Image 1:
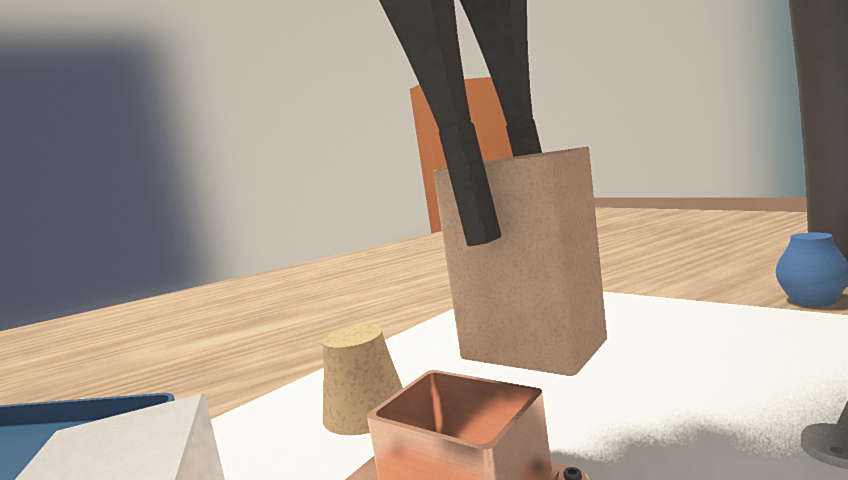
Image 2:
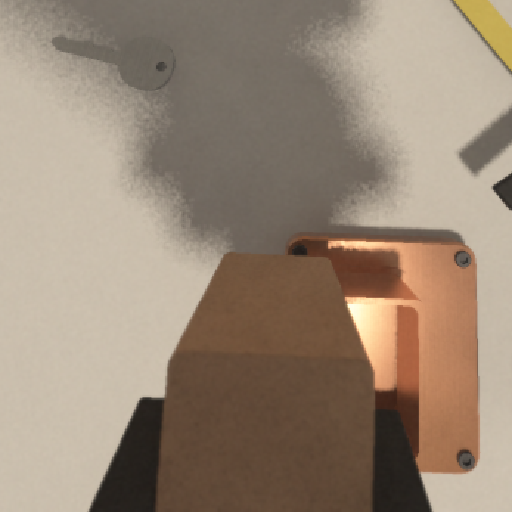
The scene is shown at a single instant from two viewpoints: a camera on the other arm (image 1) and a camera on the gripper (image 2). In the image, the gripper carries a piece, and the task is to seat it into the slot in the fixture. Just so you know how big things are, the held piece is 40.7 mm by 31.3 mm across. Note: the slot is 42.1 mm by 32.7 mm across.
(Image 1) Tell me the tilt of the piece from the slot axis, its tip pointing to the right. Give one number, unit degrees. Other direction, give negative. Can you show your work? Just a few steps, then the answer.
Tip at (533, 348)
50 mm back along its center line: (515, 201)
If it were straight, that would be at (515, 201)
The difference has a component of 0.0 px to the right
At about 3.17 px/mm, that's 0.0 / 3.17 = 0.0 mm
Its back end leans asin(0.0 / 50) = 0° that way
Final answer: 0

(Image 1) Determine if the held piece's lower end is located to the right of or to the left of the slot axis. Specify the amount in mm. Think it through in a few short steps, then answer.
Tip at (533, 348), slot at (454, 402)
Gap along the axis ≈ 9.4 mm
Pushed straight in, it lands at (536, 374)
Its miss has a component of 85.2 px to the right
Scale that way ≈ 3.07 px/mm
Offset = 85.2 / 3.07 = 27.8 mm
Final answer: Right, 27.8 mm

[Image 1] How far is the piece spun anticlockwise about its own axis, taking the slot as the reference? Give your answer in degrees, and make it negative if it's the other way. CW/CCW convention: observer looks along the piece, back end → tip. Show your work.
Across its tip, its midline runs from (481, 341) to (593, 356)
Matched to the slot, that would run from (481, 341) to (594, 355)
So it's rolled about 1° clockwise
Final answer: -1

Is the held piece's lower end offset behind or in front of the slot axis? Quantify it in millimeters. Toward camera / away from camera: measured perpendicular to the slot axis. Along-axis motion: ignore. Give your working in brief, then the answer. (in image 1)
Image 1: tip at (533, 348), slot at (454, 402)
Image 2: tip at (273, 331), slot at (362, 380)
Let g be the gap along the axis, d the offset away from image 1's camera, and s the offset to the right in image 1
s ≈ 27.8 mm
In image 1 it looks 13.6 mm out along the axis: 0.89 g + 0.46 d - 0.04 s = 13.6
In image 2 it looks -19.2 mm across the axis (right is positive): -0.98 d - 0.19 s = -19.2
Solving: g = 9.2 mm, d = 14.2 mm
Final answer: Behind, 14.2 mm

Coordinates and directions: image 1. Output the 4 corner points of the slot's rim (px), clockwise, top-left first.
(371, 414), (431, 371), (537, 390), (486, 446)

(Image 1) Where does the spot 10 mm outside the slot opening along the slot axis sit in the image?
(449, 373)

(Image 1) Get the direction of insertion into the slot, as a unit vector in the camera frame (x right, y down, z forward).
[0.15, 0.98, 0.16]

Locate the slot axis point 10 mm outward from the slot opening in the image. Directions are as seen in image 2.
(369, 399)

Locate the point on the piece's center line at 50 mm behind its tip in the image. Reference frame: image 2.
(267, 446)

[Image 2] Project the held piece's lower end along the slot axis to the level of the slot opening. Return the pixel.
(273, 318)
